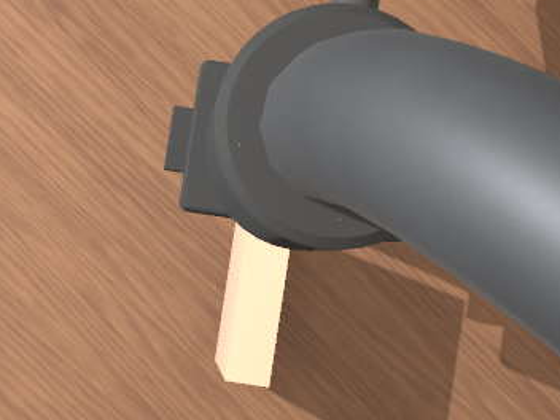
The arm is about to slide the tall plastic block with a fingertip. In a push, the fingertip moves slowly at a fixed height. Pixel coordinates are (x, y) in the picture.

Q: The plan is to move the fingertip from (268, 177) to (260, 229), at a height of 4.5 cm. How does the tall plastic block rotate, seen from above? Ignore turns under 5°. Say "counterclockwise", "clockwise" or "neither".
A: neither
